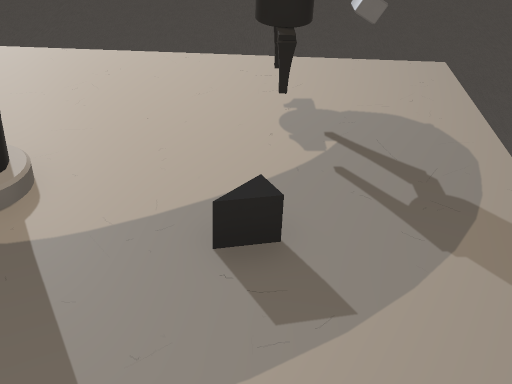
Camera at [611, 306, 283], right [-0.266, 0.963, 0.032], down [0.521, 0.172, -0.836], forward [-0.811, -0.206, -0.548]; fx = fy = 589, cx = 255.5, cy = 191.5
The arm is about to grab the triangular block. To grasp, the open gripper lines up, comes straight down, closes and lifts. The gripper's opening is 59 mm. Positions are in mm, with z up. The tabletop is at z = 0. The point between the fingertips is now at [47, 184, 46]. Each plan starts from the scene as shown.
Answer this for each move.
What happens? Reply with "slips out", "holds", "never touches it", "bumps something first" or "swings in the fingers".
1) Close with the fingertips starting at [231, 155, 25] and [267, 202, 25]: bumps something first
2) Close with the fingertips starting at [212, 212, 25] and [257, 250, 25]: never touches it
